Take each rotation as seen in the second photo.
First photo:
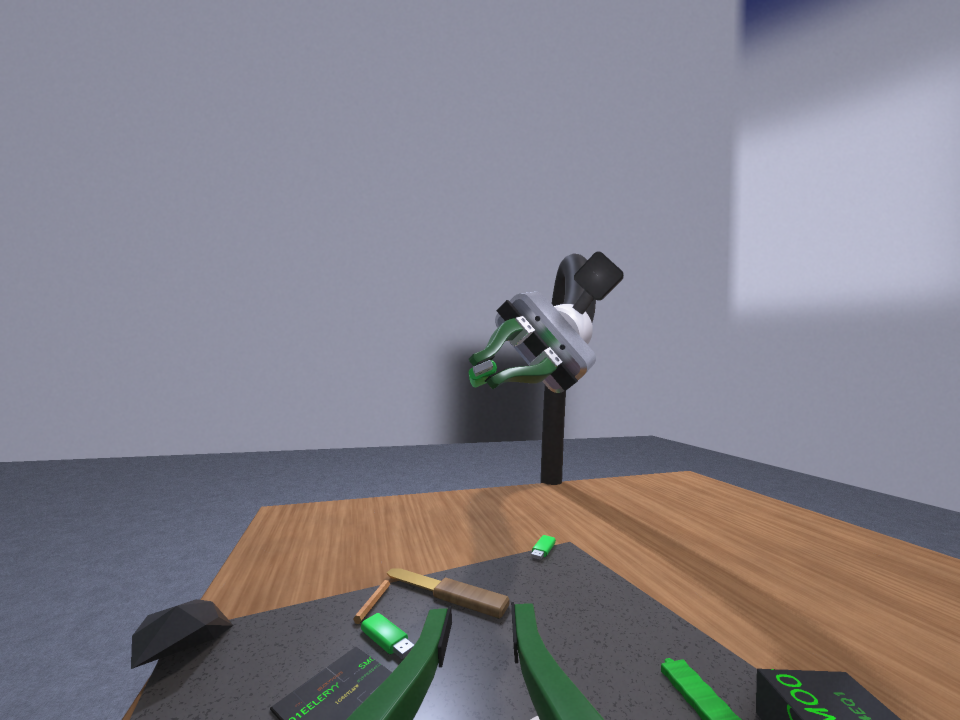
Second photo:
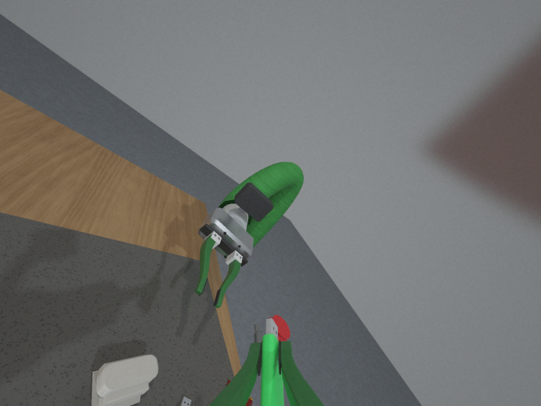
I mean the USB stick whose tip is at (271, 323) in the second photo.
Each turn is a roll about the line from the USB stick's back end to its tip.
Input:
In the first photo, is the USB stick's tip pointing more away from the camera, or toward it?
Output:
Toward

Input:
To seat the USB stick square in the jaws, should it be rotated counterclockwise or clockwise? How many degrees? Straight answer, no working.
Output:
Clockwise, 16°
